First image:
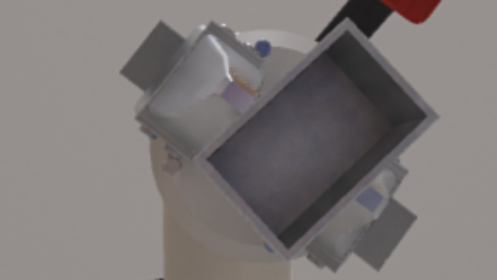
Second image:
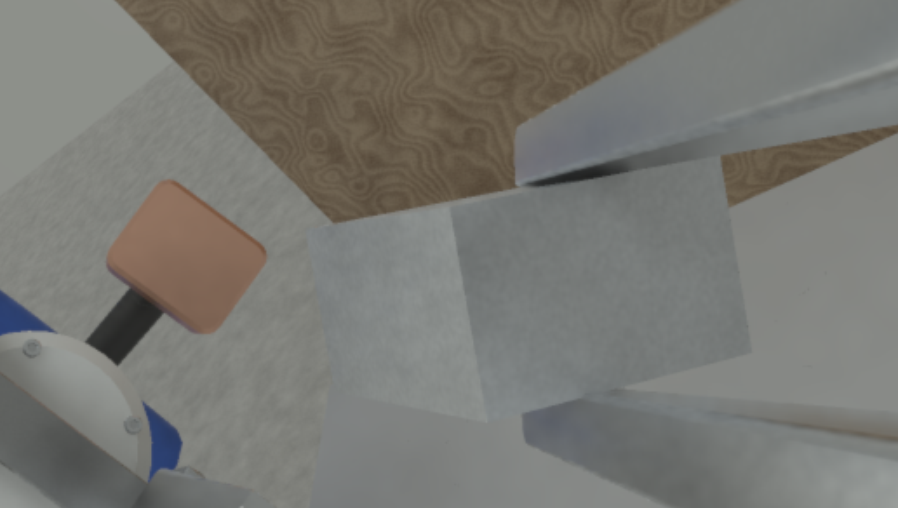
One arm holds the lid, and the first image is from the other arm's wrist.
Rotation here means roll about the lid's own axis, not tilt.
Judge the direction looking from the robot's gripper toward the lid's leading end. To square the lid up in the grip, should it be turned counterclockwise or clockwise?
clockwise
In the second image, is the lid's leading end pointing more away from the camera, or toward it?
away
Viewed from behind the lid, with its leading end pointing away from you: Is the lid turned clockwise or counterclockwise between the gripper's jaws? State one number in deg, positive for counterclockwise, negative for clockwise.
10.3
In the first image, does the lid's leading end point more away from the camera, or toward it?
toward
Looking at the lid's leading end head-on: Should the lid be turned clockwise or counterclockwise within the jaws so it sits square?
counterclockwise
